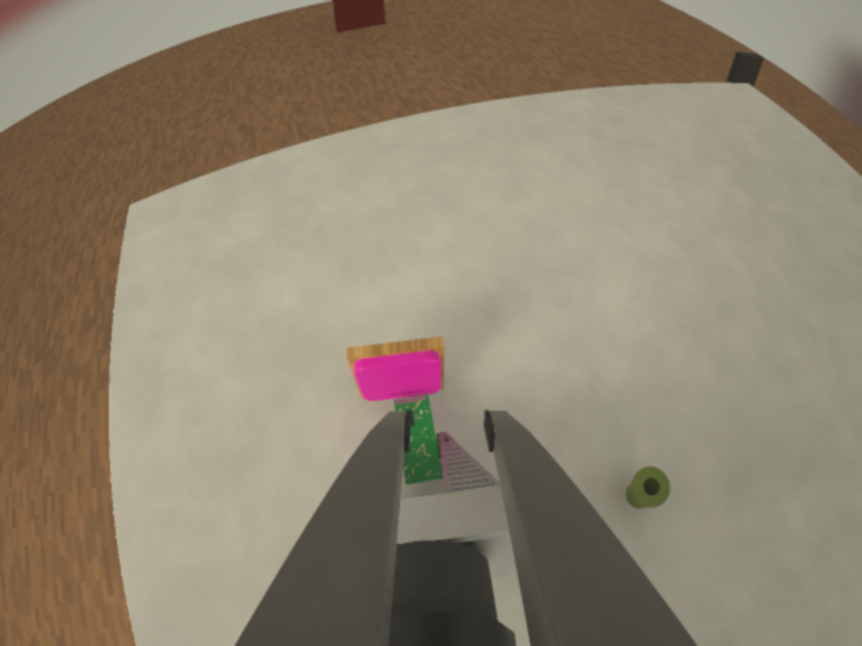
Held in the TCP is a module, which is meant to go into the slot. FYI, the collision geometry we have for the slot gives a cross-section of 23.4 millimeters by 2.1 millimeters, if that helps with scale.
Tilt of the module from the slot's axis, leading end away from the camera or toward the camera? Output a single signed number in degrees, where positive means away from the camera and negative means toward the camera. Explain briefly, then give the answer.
If it were straight, the module would be seen about 64° from end-on
It's seen about 64° from end-on
Its tail end leans 64 - 64 = 0°
=> 0
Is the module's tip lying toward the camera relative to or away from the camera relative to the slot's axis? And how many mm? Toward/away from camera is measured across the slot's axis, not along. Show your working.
Leading end at (411, 397), slot at (407, 392)
Gap along the axis ≈ 3.8 mm
Pushed straight in, it lands at (410, 392)
Its miss has a component of 0.4 px toward the camera
Scale that way ≈ 0.67 px/mm
Offset = 0.4 / 0.67 = 0.6 mm
=> 0.6 mm toward
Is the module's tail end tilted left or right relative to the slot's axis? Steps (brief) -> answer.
Leading end at (411, 397)
50 mm back along its center line: (422, 469)
If it were straight, that would be at (420, 470)
The difference has a component of 2.2 px right
At about 1.65 px/mm, that's 2.2 / 1.65 = 1.3 mm
Its tail end leans asin(1.3 / 50) = 1° that way, so its leading end points left
=> right
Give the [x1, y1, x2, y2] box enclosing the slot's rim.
[389, 389, 425, 395]
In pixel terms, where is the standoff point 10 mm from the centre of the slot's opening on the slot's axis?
(409, 406)
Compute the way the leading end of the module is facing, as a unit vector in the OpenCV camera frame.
[-0.16, -0.80, 0.57]
